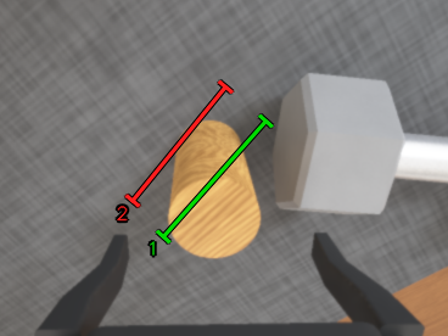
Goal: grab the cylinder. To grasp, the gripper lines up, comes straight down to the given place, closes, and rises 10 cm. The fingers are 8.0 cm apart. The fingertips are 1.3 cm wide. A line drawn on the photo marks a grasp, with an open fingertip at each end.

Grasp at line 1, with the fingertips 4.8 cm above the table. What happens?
It's held firmly, and lifts cleanly.
